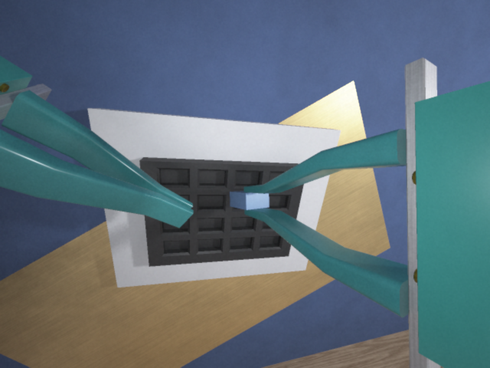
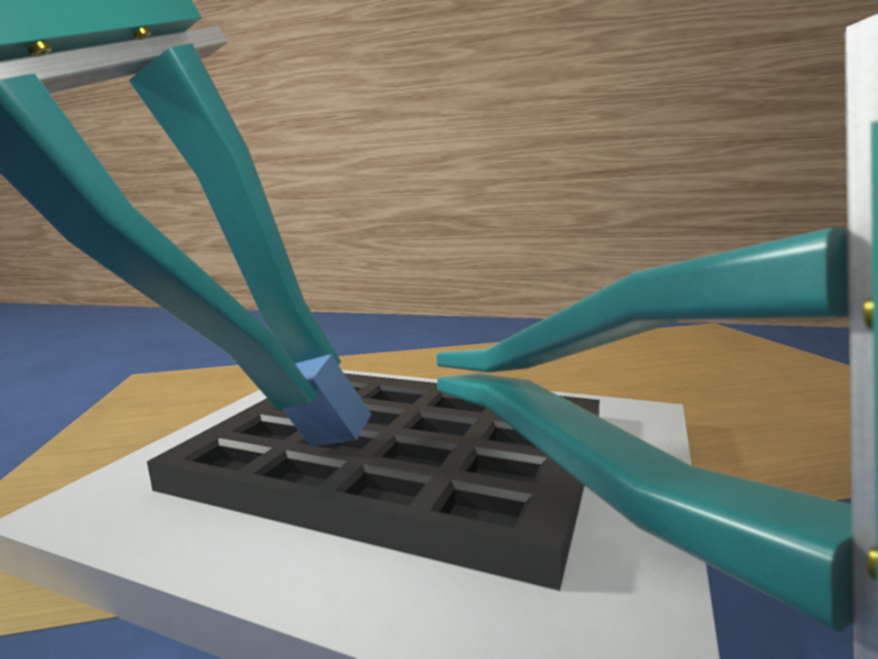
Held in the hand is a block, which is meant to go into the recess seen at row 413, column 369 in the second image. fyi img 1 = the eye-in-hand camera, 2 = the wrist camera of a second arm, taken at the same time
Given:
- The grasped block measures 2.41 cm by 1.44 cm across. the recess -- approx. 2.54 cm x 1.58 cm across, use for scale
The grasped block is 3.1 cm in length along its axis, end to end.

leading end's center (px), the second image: [341, 430]
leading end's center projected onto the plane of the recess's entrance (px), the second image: [343, 451]
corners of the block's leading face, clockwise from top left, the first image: [229, 191], [250, 190], [251, 204], [230, 206]
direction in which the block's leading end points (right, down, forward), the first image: [-0.51, 0.00, 0.86]
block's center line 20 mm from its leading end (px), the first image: [251, 199]
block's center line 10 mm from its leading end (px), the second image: [328, 412]

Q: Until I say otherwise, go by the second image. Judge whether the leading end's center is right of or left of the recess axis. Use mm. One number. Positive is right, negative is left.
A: -13.0
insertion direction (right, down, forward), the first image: [-0.21, -0.36, 0.91]

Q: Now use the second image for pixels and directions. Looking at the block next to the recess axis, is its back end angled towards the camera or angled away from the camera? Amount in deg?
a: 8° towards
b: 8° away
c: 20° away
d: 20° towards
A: a

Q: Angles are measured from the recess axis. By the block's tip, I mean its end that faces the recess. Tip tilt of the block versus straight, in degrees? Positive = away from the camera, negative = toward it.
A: +8°

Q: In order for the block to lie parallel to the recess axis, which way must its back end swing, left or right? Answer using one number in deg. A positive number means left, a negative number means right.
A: -26

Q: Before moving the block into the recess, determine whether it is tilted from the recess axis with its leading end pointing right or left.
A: right
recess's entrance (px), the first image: [243, 224]

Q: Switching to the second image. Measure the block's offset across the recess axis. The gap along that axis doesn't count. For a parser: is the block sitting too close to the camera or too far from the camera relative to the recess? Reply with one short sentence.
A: It is too close to the camera.

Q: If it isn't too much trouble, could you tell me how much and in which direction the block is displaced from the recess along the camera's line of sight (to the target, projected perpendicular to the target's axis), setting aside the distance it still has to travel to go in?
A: 35.7 mm toward the camera
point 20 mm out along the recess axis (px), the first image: [247, 235]
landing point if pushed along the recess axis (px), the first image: [239, 194]
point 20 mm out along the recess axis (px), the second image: [366, 374]
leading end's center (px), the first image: [240, 198]
